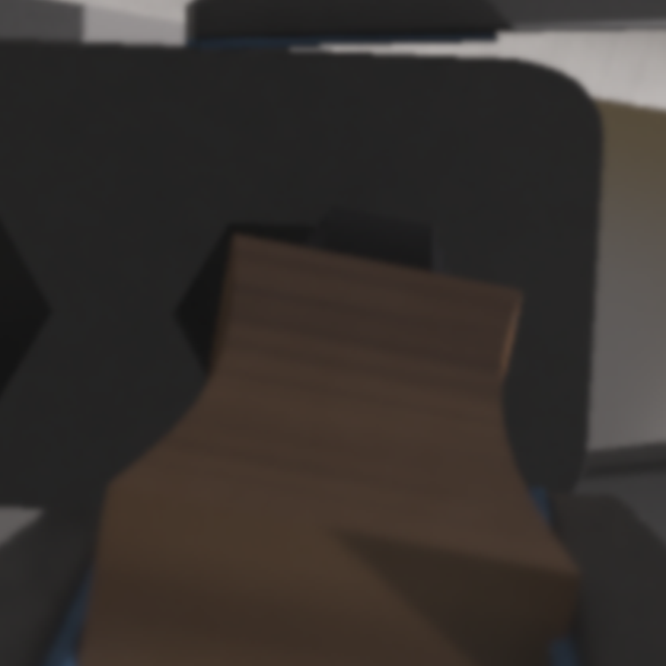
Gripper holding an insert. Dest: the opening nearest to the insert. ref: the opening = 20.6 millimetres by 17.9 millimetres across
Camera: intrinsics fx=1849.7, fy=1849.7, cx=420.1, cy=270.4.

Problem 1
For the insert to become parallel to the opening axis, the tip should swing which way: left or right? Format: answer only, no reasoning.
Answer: left
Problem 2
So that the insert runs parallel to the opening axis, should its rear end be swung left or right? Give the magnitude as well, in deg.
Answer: 3° right
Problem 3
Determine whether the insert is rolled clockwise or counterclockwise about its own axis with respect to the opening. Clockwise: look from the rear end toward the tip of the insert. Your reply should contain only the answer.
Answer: clockwise
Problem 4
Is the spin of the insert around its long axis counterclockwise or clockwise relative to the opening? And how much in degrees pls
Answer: 9° clockwise
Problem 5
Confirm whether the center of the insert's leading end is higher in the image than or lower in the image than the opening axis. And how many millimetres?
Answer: 3.7 mm higher
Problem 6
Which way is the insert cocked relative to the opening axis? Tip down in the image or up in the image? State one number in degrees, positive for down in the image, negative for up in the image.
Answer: -5
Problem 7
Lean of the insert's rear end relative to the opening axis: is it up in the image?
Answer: no
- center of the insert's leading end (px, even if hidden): (367, 297)
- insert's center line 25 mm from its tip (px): (356, 377)
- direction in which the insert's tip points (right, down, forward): [0.00, -0.23, 0.97]
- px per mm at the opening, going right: 10.6
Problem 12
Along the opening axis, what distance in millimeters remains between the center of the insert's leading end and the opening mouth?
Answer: Can't tell exactly from nearly end-on: roughly 7 to 25 mm. A look from the side would settle it.
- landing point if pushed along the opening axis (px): (365, 279)
